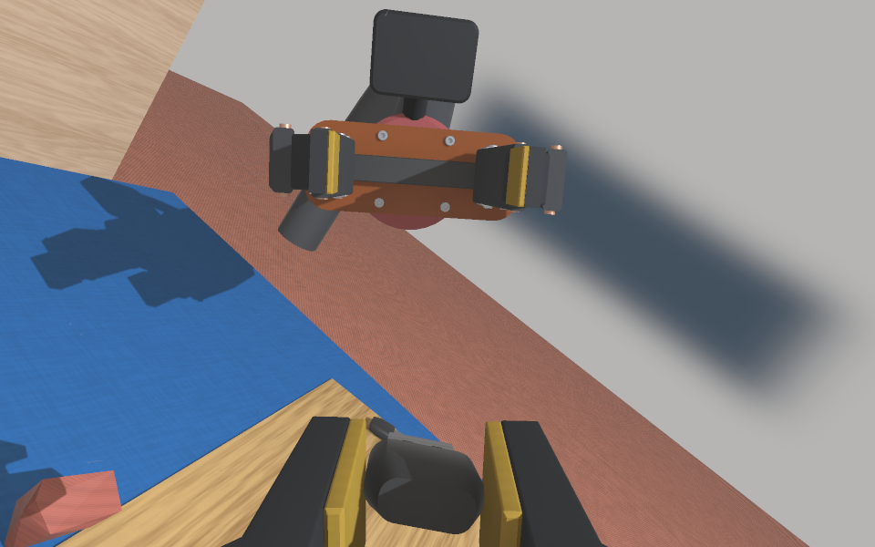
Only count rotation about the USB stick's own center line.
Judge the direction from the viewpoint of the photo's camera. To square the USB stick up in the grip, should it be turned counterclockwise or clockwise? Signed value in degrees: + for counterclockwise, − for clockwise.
10.4
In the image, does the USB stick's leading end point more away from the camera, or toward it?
away
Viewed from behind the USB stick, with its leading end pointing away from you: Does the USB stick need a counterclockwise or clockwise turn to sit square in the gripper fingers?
counterclockwise
